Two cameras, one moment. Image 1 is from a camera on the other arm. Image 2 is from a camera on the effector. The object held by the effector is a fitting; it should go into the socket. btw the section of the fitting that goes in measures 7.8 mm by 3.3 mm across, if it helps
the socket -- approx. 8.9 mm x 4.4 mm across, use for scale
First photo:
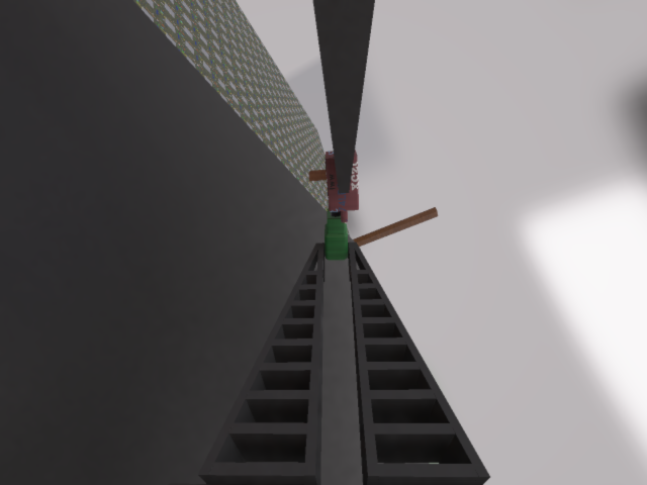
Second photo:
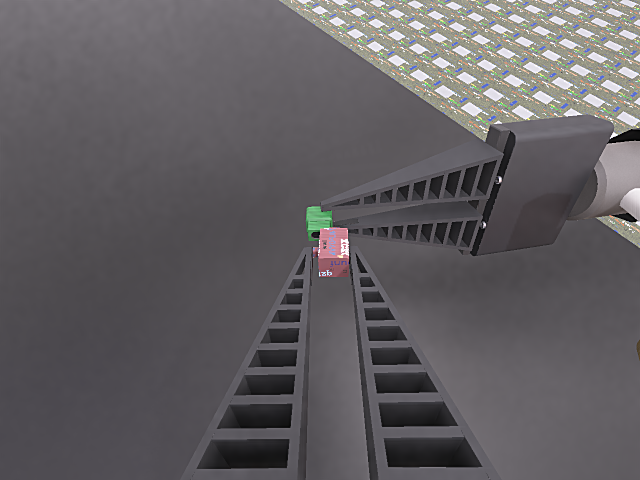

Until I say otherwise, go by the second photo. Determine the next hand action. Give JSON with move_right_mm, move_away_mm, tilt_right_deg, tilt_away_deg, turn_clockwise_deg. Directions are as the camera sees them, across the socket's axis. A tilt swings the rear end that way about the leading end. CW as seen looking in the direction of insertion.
{"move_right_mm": -8.8, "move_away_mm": 4.3, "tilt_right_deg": 2, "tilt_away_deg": -2, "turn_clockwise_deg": 0}
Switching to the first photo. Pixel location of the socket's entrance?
[335, 213]
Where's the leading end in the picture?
[344, 219]
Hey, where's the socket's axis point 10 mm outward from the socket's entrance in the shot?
[335, 194]
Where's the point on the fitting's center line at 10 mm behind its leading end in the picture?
[343, 199]
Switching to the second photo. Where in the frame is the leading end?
[334, 229]
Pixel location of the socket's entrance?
[319, 235]
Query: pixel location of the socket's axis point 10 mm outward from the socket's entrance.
[319, 245]
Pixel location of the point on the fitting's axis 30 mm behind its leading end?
[333, 266]
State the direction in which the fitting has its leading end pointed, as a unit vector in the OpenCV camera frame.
[0.04, -0.65, 0.76]
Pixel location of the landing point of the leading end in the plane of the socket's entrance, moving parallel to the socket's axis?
[334, 229]
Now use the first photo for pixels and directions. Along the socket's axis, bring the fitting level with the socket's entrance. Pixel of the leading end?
[344, 220]
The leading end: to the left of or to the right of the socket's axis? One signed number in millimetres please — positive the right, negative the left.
+4.3
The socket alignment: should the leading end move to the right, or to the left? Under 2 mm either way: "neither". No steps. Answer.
Left
